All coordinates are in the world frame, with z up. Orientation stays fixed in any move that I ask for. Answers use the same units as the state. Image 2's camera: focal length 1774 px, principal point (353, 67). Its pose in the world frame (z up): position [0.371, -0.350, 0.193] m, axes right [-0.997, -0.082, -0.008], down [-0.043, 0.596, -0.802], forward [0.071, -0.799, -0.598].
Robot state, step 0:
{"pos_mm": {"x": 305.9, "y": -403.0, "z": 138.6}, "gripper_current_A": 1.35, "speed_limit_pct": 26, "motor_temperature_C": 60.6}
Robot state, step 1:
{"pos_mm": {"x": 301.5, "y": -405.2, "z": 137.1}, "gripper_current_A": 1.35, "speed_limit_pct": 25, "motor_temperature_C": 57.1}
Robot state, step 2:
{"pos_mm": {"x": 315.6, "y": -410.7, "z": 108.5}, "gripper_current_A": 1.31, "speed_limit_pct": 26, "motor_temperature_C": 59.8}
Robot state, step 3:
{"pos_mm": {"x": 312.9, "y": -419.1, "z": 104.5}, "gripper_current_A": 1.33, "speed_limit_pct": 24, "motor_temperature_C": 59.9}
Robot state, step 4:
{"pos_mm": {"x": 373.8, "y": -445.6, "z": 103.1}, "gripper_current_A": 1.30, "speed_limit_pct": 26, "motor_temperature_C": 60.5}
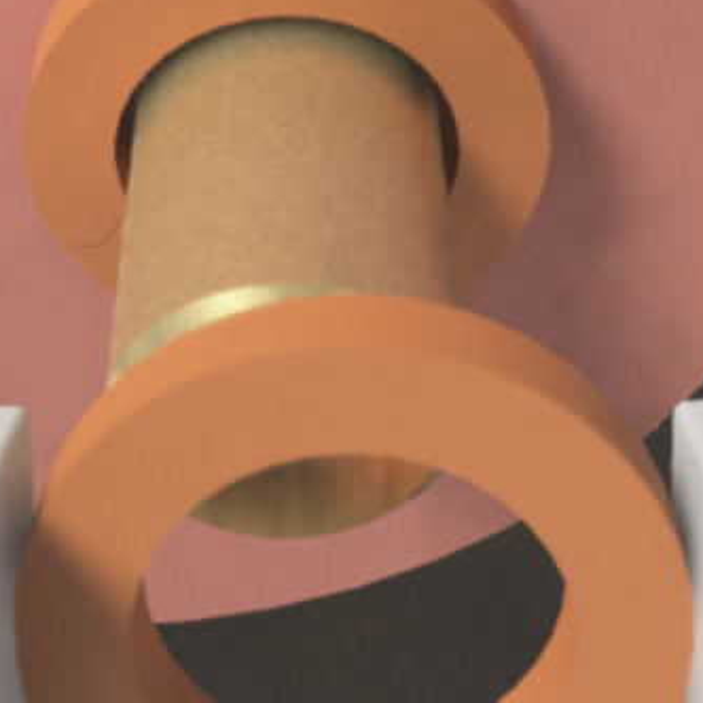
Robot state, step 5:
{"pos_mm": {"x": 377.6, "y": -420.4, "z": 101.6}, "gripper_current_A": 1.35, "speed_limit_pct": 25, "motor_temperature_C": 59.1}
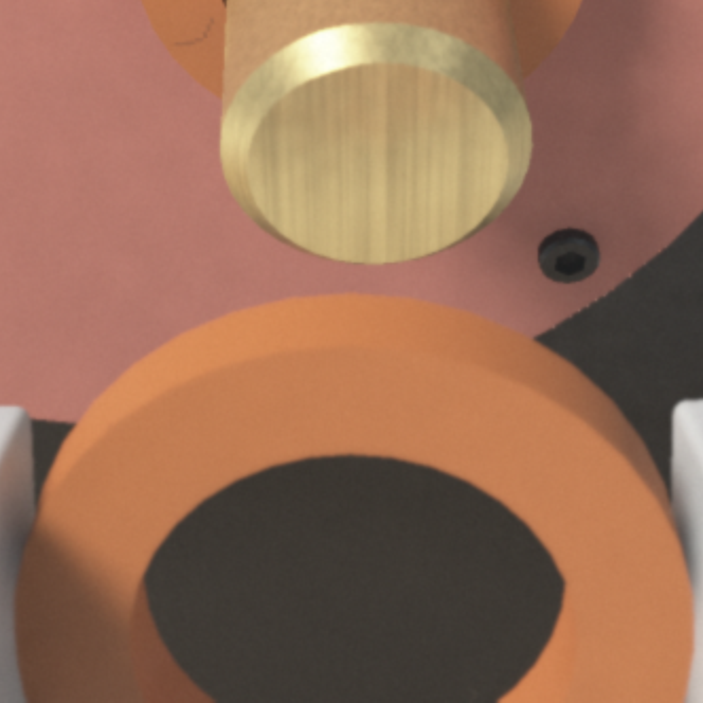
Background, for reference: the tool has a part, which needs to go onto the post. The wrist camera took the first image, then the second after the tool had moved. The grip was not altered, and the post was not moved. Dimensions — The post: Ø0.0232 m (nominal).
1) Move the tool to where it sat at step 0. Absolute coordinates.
{"x": 305.9, "y": -403.0, "z": 138.6}

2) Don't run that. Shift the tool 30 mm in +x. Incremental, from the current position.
{"x": 30.0, "y": 0.0, "z": 0.0}
